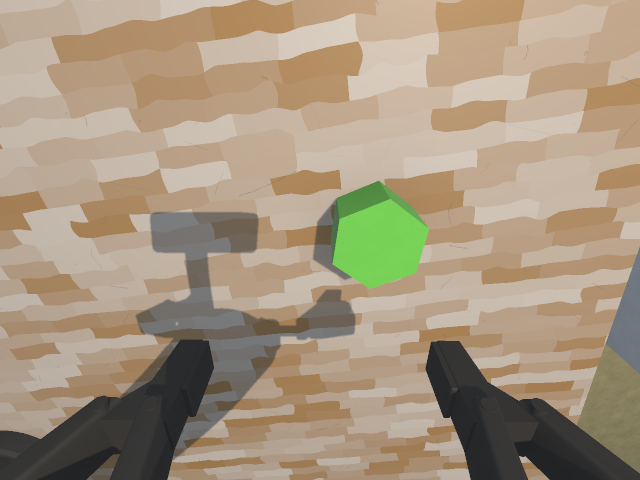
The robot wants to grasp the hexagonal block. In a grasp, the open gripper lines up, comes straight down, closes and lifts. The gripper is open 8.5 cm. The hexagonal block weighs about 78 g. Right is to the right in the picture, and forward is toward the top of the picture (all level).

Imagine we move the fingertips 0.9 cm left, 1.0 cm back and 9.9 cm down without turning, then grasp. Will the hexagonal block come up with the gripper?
No

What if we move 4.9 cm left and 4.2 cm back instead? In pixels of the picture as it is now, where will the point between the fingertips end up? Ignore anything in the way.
[211, 421]

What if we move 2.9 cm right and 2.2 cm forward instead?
[398, 310]
